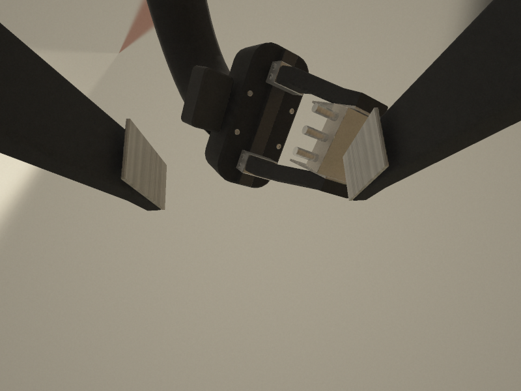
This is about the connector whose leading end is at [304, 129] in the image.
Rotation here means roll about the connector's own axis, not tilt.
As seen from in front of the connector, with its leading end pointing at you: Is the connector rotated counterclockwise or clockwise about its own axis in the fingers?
clockwise
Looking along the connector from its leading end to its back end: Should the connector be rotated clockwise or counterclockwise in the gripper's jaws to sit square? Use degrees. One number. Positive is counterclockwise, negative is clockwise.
6
